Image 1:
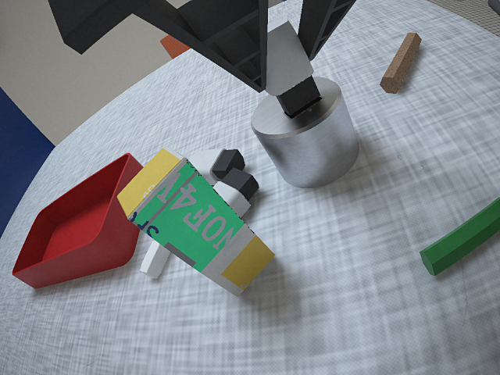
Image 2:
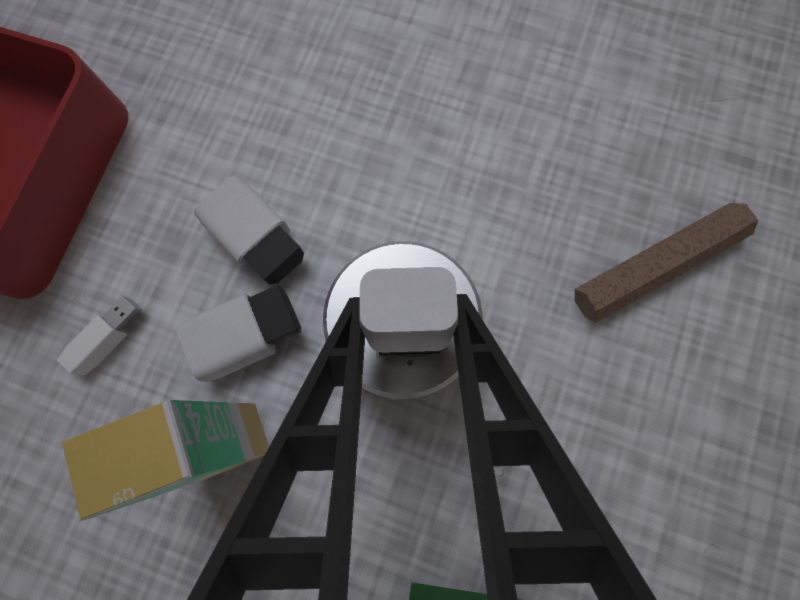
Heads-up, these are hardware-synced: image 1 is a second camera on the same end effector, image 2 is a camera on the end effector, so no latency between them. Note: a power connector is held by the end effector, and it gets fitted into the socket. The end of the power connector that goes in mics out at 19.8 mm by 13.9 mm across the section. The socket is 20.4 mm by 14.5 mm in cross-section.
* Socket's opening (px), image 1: (300, 104)
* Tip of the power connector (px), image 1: (299, 101)
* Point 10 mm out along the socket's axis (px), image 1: (293, 89)
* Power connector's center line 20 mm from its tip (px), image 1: (284, 70)
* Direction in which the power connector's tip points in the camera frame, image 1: [0.46, 0.65, 0.61]
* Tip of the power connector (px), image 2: (408, 332)
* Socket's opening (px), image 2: (408, 333)
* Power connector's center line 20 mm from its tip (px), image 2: (408, 319)
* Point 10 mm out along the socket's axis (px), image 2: (408, 328)
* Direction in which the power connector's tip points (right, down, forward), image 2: [0.02, 0.26, 0.97]
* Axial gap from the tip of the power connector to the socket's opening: 1.7 mm
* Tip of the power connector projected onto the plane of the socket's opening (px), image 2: (408, 333)
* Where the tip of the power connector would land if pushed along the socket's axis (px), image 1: (300, 104)
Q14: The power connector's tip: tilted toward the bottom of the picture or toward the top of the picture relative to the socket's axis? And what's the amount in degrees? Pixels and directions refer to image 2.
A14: 3° down
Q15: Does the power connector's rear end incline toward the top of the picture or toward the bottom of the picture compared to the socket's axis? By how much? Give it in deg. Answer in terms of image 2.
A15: 3° up
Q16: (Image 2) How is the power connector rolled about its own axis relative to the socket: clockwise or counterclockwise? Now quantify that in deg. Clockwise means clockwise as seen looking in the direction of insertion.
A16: 0°
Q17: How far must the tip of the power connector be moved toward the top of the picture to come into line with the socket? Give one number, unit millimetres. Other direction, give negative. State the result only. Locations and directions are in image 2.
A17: 0.0
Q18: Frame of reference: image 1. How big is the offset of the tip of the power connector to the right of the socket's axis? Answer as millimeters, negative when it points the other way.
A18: 0.0
